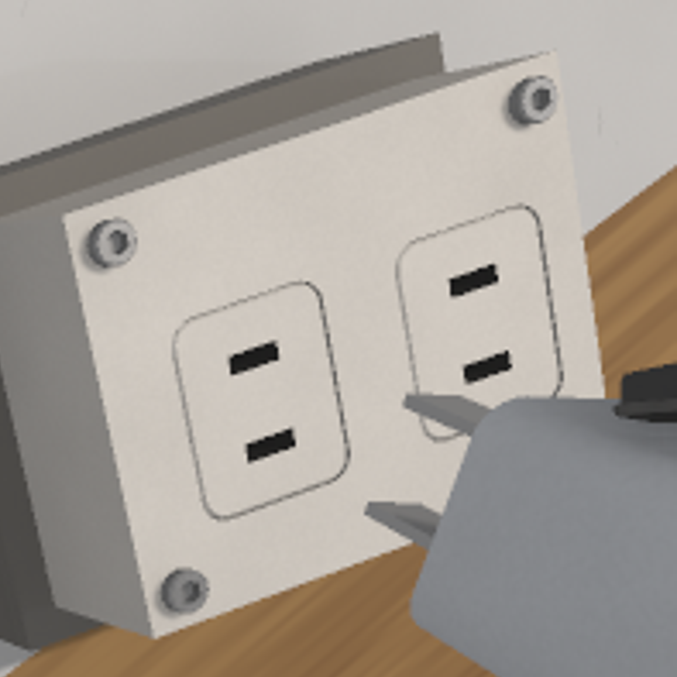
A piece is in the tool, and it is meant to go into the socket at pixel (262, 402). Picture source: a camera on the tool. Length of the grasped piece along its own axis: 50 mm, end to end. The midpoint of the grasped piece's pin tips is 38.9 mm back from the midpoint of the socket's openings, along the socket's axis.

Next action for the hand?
Swing the piece's rear end 15° up in the image and 3° away from the camera, pivoting on its tip. Twist it 19° counterclockwise, as seen from its rear end. Shift the piece 4.8 mm up in the image and 12.5 mm away from the camera. Then push it straight in.

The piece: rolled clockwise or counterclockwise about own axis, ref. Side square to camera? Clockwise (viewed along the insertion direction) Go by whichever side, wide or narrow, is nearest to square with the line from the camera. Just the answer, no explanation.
Counterclockwise
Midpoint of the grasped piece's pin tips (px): (408, 454)
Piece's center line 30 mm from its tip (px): (637, 566)
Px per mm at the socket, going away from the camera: 6.4
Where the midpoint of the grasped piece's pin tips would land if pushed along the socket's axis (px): (176, 430)
